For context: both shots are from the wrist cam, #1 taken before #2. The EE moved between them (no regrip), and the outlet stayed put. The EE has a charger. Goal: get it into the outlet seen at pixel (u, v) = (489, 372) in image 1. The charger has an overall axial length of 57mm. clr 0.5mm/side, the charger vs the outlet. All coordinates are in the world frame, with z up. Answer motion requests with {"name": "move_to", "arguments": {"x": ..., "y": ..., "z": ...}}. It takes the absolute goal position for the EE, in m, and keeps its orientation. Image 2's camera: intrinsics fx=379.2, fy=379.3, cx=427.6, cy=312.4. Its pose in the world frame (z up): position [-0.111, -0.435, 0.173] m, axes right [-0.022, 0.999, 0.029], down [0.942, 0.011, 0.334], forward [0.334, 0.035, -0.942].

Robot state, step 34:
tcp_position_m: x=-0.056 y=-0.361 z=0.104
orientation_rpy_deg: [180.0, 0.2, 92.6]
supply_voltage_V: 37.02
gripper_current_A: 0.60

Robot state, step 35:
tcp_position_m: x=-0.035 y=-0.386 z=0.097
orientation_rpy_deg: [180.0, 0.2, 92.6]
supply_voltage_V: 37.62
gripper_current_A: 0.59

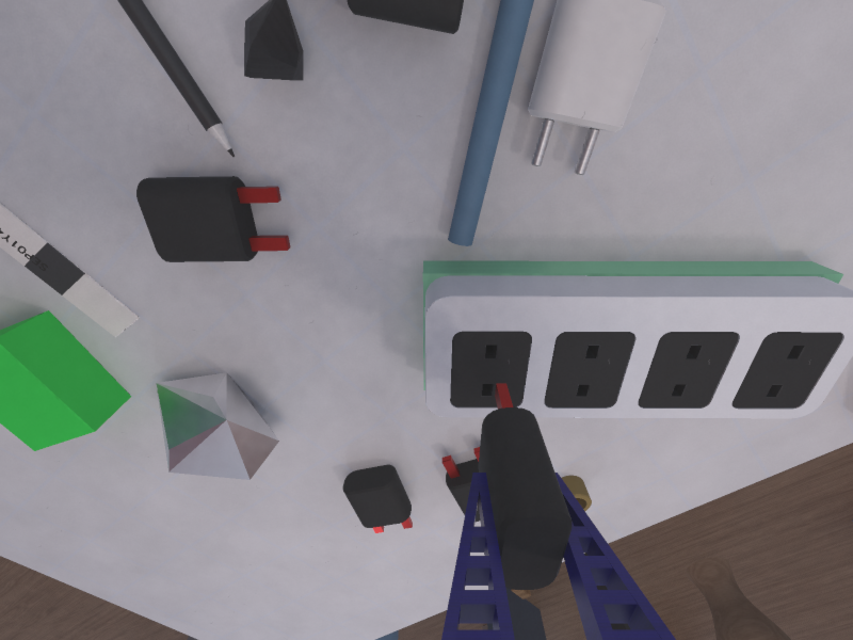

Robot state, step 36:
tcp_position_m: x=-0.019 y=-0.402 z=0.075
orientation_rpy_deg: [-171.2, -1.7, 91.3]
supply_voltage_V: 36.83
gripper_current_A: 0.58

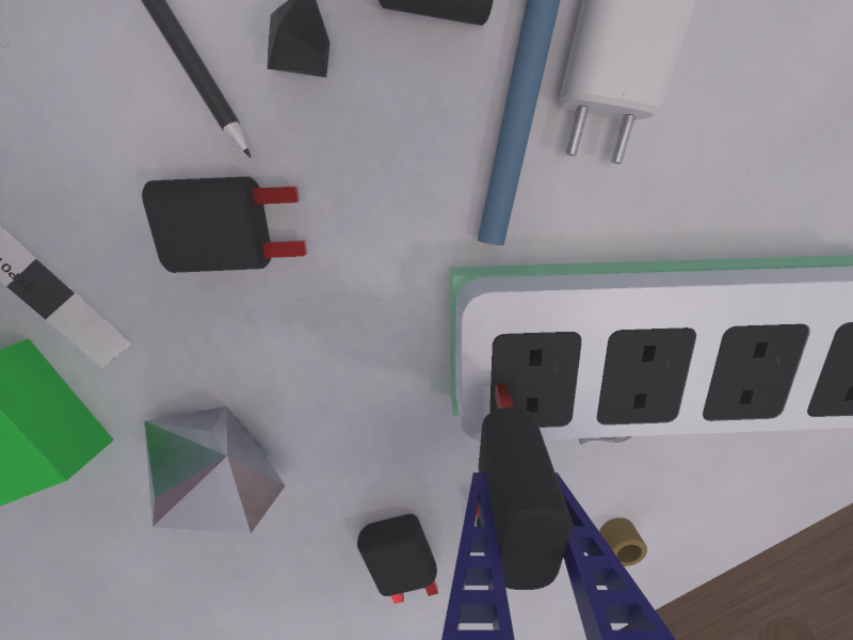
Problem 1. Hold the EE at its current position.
{"name": "move_to", "arguments": {"x": -0.019, "y": -0.402, "z": 0.075}}
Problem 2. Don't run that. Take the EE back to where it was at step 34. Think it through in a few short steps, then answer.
Now at x=-0.019 y=-0.402 z=0.075
Move by x=-0.037 y=0.041 z=0.029
x: -0.019 - 0.037 = -0.056
y: -0.402 + 0.041 = -0.361
z: 0.075 + 0.029 = 0.104
=> {"name": "move_to", "arguments": {"x": -0.056, "y": -0.361, "z": 0.104}}
